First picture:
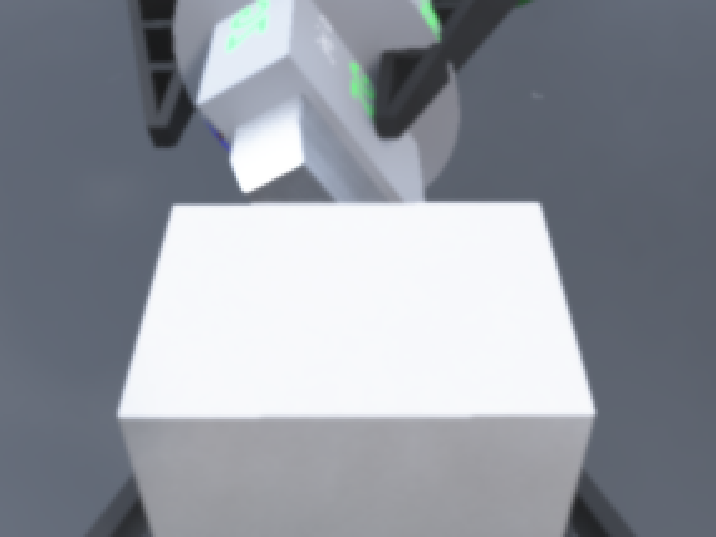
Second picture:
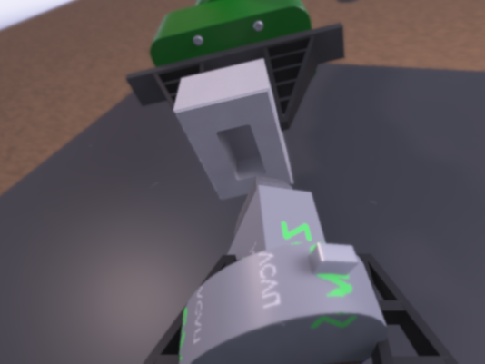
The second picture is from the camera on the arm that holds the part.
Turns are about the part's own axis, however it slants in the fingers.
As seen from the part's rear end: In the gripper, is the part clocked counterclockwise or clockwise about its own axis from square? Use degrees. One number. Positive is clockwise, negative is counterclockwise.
23
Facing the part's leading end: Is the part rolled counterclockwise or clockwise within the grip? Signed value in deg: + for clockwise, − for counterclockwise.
-23
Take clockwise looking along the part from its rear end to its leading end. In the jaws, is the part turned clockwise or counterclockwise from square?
Clockwise
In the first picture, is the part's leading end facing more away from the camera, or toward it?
Toward
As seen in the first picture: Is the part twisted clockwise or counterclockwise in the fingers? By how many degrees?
Counterclockwise, 23 degrees
